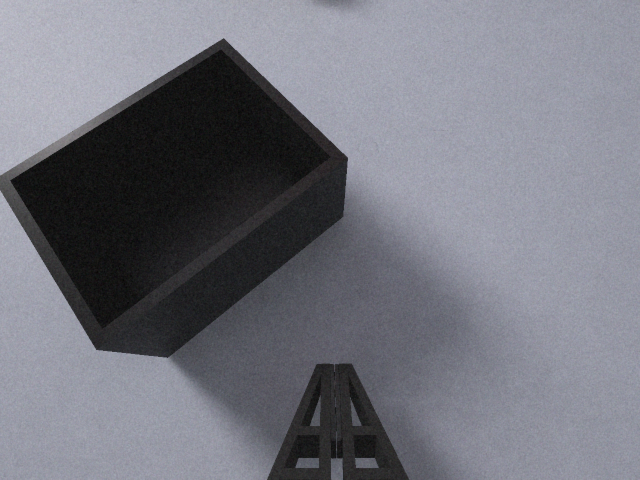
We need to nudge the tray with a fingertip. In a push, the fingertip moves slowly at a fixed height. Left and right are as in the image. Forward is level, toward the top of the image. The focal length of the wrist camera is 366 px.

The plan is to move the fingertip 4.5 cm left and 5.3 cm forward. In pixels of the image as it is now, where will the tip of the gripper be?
(221, 232)

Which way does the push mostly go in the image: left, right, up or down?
up

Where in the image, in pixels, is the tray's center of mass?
(199, 206)

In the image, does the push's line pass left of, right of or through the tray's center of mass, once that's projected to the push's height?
Through it

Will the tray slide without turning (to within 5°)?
Yes
